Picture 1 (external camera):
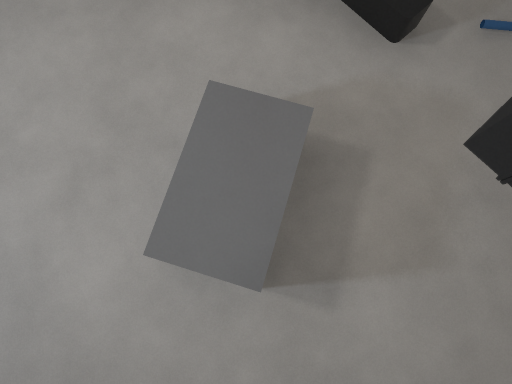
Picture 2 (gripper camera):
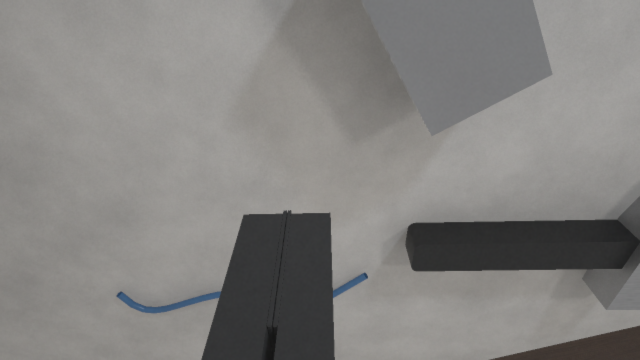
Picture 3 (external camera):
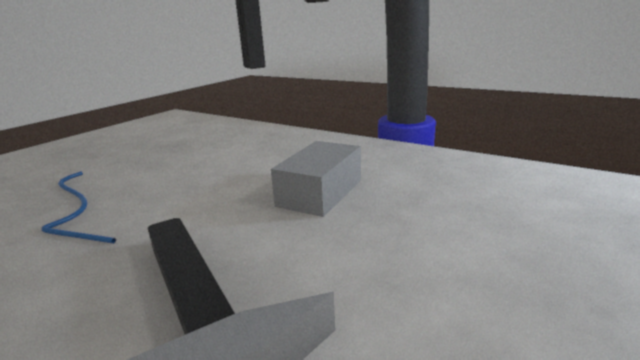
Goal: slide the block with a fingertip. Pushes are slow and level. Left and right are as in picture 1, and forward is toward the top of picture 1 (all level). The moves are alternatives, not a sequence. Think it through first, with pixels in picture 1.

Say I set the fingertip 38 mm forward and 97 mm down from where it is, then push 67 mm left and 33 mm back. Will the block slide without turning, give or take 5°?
Center of mass: [235, 188]
Path: [367, 151] to [237, 213]
Looking along the push, its line passes 16 mm left of the center of mass.
Pushing on the left turns it clockwise.
Answer: No.

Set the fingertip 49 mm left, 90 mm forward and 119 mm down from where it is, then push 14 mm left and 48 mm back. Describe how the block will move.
Center of mass: [235, 188]
Path: [270, 85] to [247, 157]
The line of the push goes through the center of mass.
That leaves almost no lever to turn it.
Answer: It slides along with almost no turn.
